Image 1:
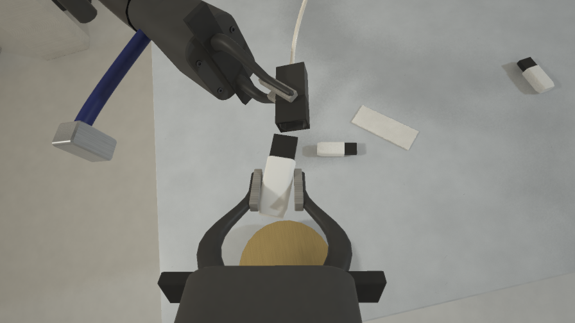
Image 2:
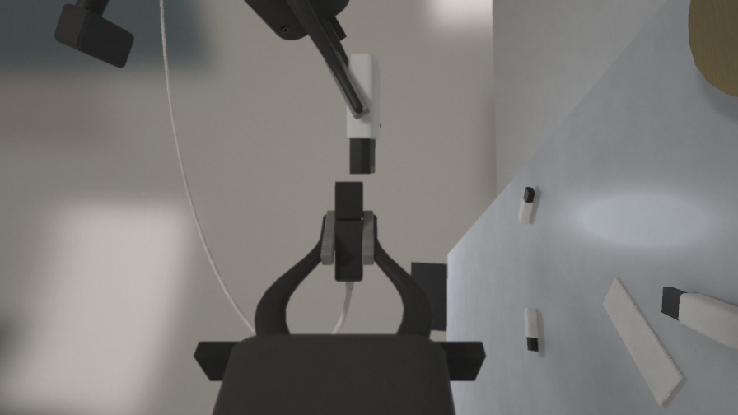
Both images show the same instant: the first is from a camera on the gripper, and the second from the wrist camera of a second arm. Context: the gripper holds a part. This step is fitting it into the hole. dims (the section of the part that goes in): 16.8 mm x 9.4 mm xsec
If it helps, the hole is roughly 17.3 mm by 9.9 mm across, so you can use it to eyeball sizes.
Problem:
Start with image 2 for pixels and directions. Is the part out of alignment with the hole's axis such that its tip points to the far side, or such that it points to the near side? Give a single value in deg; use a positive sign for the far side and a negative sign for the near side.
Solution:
11

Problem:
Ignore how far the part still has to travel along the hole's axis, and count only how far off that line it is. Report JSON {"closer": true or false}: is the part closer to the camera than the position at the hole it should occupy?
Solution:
{"closer": true}

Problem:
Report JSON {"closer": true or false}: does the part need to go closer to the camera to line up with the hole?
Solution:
{"closer": false}

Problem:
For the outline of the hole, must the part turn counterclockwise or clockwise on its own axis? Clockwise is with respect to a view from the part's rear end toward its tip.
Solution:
counterclockwise

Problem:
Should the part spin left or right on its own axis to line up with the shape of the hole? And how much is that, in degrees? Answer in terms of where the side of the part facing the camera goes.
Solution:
14° right

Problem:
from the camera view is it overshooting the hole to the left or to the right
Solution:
to the right

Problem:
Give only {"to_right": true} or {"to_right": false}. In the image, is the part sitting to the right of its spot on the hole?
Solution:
{"to_right": true}
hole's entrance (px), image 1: (292, 125)
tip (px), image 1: (286, 137)
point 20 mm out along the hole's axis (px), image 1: (293, 152)
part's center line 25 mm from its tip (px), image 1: (279, 171)
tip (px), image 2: (363, 173)
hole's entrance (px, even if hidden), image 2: (350, 183)
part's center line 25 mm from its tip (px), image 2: (363, 122)
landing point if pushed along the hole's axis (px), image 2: (363, 182)
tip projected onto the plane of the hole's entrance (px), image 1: (286, 132)

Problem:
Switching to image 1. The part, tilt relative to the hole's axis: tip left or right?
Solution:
right

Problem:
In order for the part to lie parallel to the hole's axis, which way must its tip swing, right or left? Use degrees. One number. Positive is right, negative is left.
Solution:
-10
